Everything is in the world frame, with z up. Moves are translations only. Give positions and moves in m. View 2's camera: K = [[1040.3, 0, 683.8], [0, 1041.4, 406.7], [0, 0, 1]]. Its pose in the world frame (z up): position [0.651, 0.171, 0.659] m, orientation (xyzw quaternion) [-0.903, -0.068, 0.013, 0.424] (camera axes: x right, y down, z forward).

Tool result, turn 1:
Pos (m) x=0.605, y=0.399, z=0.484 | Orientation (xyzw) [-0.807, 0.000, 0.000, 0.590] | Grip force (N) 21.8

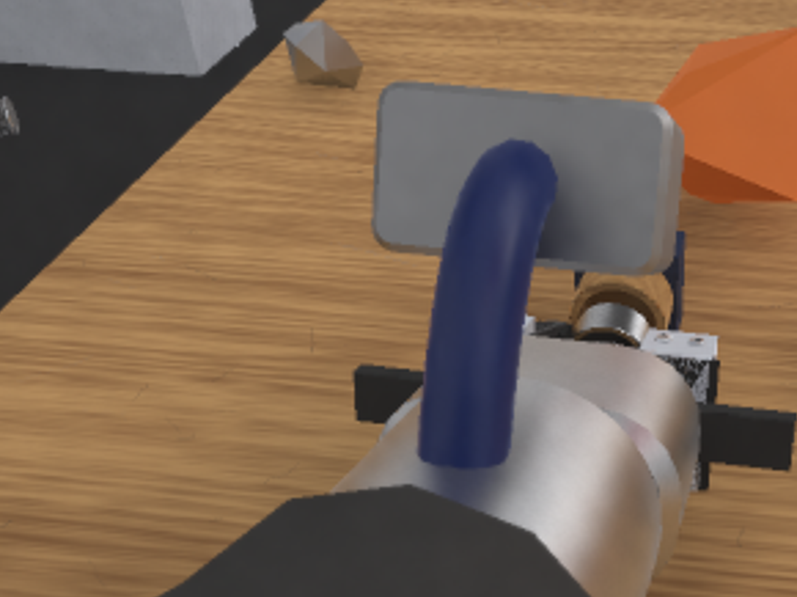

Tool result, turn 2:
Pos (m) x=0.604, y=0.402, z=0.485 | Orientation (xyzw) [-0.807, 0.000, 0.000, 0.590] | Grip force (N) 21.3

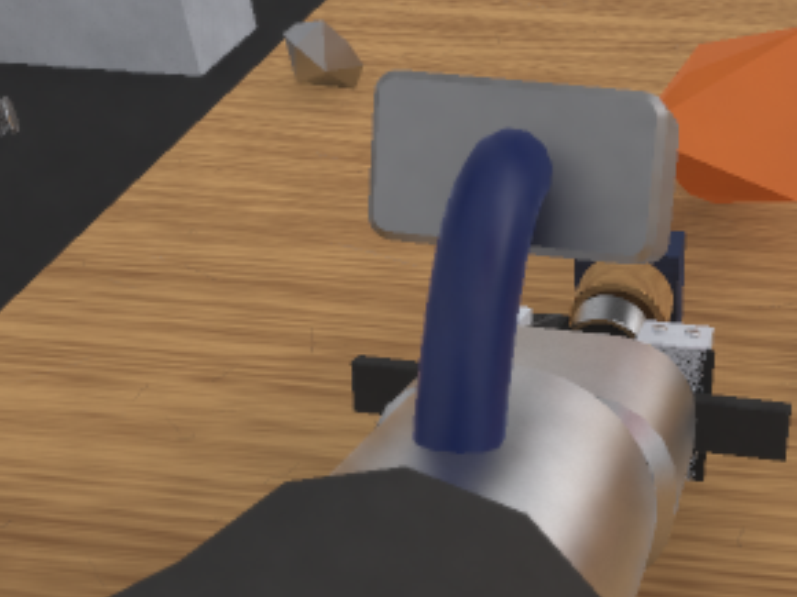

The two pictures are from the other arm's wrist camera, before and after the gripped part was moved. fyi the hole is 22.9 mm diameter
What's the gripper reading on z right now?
0.485 m

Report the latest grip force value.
21.3 N

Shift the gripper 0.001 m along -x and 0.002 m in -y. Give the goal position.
x=0.603, y=0.400, z=0.485

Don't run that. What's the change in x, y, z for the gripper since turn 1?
x=-0.001, y=0.003, z=0.001
